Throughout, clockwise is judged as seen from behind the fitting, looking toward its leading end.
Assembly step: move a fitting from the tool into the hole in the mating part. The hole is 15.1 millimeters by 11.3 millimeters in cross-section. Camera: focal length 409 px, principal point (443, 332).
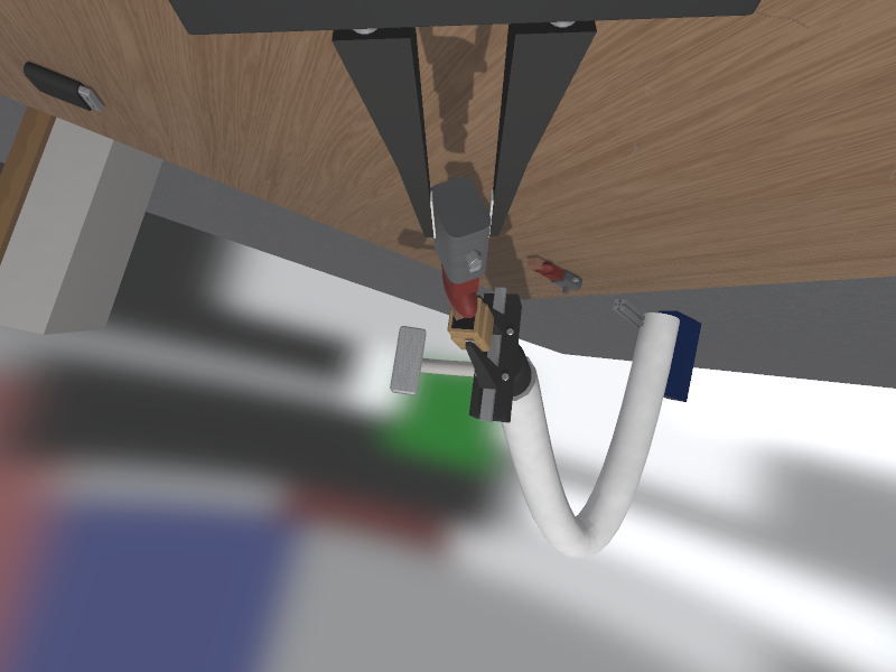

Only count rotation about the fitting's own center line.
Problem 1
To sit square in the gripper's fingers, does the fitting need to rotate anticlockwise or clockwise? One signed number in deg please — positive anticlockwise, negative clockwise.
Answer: -21

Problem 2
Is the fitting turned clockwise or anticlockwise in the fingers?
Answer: Anticlockwise
